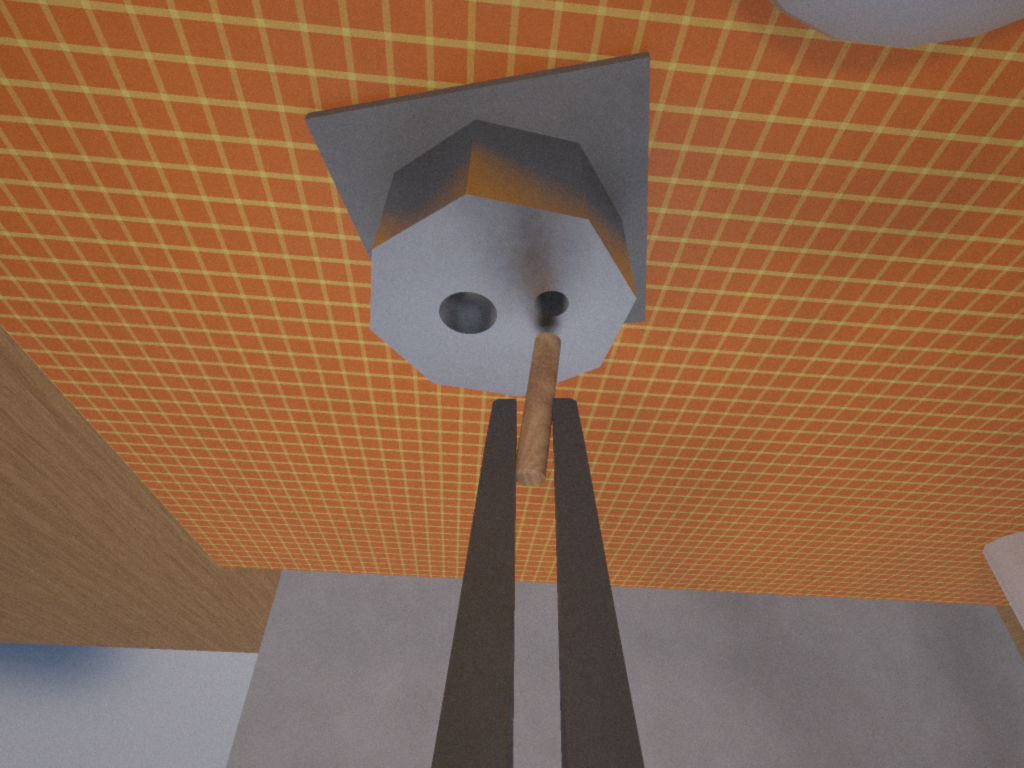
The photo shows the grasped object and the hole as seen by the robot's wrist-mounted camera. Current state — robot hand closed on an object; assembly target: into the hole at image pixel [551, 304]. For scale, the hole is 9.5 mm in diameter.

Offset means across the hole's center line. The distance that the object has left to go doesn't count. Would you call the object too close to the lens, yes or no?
No
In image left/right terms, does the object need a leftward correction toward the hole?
No
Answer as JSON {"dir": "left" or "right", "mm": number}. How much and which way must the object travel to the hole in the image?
{"dir": "right", "mm": 1.2}
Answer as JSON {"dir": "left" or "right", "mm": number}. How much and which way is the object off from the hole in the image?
{"dir": "left", "mm": 1.2}
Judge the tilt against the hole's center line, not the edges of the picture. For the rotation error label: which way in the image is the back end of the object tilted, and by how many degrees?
Left, 6.9°
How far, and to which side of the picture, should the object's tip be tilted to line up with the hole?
6.9° to the left
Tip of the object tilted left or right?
Right
